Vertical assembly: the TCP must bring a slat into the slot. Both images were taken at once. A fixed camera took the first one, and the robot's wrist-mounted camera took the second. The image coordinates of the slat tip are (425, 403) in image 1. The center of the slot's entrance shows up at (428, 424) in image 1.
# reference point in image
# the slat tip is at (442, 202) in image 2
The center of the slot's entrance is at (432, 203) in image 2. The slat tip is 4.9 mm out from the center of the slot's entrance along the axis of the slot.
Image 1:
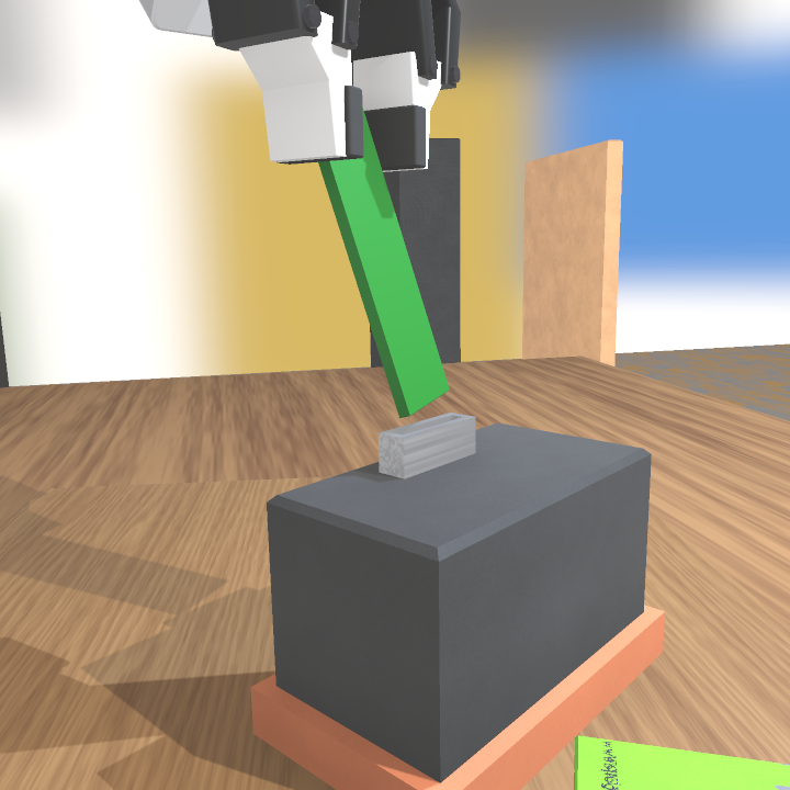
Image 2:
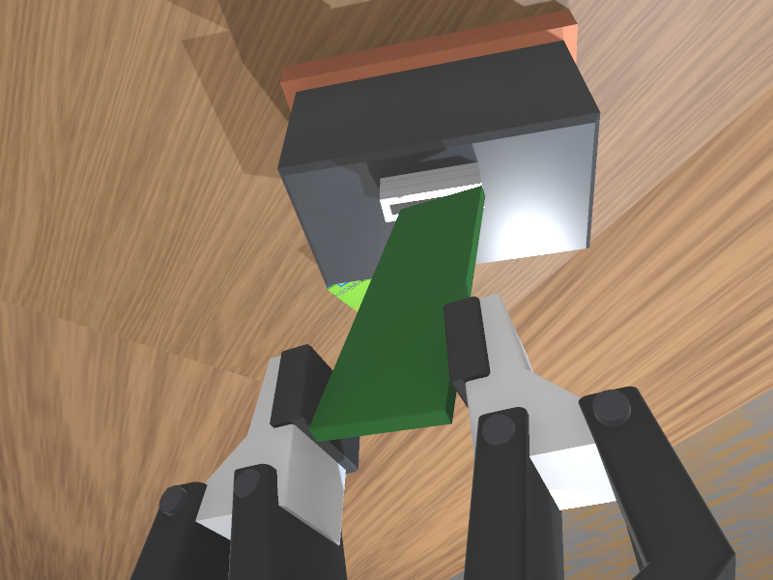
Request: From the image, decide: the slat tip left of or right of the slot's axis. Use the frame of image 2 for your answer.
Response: right
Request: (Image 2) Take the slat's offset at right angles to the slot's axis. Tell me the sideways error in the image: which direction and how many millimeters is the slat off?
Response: Right, 2.9 mm
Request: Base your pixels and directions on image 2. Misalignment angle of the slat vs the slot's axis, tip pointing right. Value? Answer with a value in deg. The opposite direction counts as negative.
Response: +10
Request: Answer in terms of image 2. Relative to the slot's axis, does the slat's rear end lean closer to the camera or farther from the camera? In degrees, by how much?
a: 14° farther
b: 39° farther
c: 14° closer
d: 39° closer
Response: c
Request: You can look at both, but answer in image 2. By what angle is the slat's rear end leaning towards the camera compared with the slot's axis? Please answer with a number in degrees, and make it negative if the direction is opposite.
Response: +14
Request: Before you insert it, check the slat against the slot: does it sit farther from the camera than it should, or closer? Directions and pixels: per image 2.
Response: Closer
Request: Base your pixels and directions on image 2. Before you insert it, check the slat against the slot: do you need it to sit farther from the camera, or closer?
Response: Farther
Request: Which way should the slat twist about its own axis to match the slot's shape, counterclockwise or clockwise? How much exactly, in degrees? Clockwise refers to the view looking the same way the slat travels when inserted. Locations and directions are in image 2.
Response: clockwise, 13°
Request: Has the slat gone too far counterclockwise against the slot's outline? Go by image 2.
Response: Yes
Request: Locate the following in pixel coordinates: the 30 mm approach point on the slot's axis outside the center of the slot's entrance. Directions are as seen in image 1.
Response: (427, 316)
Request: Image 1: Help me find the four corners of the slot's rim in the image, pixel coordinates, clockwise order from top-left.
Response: (391, 432), (451, 415), (462, 417), (403, 435)
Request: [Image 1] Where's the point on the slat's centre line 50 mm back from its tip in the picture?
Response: (371, 231)
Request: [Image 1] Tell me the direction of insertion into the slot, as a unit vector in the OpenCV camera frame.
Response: [0.02, 0.98, 0.19]
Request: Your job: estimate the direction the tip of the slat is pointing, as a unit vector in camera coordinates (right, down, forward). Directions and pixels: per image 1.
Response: [0.30, 0.94, 0.13]
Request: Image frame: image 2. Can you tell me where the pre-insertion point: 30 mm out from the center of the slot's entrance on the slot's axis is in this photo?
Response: (438, 272)
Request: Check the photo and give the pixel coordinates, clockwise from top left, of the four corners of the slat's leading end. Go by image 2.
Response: (400, 208), (481, 185), (485, 195), (405, 218)
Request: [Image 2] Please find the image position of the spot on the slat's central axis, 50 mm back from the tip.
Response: (414, 299)
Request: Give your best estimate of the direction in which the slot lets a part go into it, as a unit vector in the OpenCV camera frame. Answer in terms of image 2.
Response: [0.00, -0.73, 0.69]
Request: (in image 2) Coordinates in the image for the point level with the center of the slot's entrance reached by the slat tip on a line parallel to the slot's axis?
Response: (441, 192)
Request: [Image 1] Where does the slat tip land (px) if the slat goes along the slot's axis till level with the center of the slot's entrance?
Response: (426, 420)
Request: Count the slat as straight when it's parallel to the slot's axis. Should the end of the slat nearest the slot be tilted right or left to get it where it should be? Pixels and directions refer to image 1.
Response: left
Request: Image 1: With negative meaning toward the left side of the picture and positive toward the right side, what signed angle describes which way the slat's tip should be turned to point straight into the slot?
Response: -17°
